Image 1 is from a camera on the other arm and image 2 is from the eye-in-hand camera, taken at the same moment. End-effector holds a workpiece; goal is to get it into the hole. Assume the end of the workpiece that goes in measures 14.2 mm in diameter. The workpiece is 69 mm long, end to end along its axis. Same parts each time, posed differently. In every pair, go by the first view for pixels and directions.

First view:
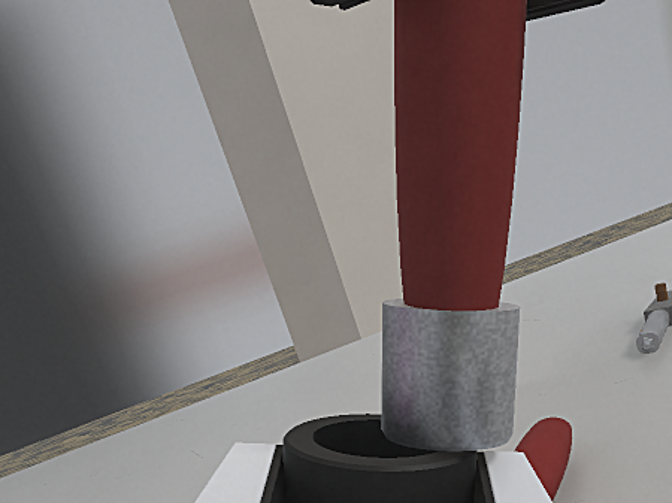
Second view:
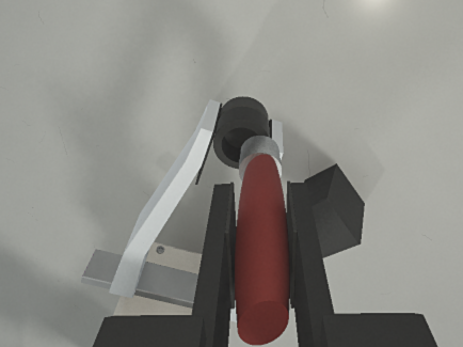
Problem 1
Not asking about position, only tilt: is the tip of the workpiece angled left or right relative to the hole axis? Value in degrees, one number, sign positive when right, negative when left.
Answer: 1
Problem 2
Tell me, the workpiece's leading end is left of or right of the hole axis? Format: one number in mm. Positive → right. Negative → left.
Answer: 7
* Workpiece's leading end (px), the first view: (447, 435)

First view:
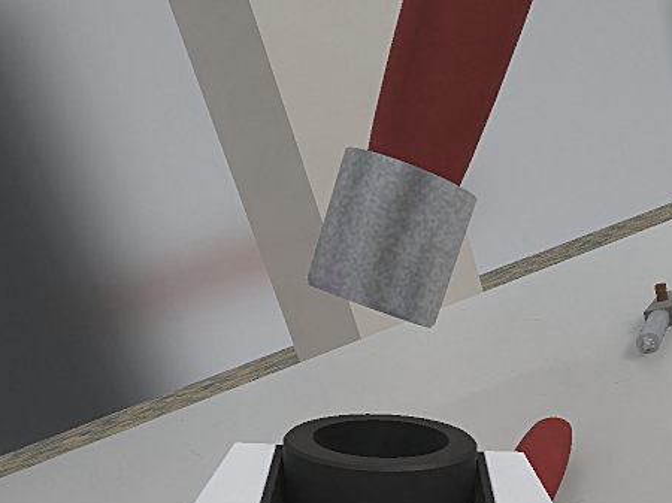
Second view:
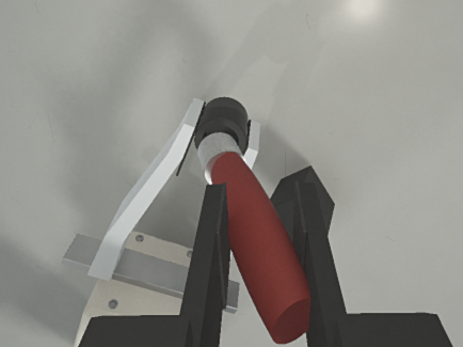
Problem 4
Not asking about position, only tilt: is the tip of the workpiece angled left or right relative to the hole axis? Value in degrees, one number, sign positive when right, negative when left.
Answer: -17
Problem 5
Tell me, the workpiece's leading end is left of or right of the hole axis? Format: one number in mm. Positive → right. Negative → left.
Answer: -1
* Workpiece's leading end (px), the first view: (370, 306)
